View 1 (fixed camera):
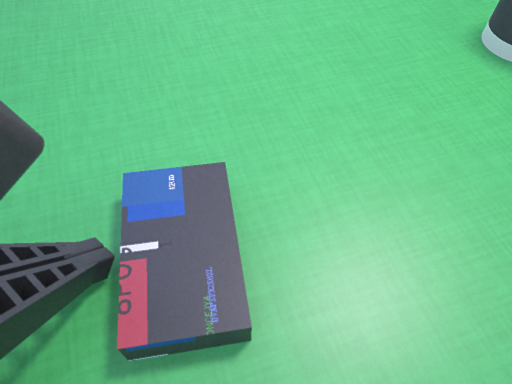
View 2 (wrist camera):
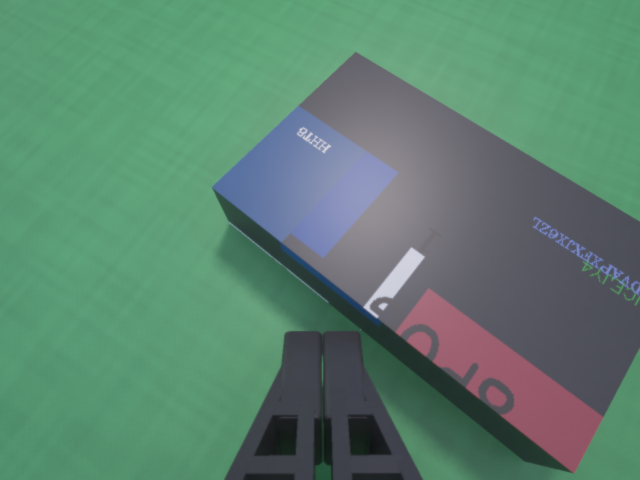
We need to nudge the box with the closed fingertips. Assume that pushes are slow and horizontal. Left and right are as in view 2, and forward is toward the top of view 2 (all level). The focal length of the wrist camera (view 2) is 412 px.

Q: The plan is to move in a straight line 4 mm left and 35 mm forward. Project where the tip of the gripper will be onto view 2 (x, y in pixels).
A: [310, 239]

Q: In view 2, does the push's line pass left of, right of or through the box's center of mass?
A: Left of it

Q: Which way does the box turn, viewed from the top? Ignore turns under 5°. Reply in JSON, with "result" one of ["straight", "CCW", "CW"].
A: {"result": "CW"}
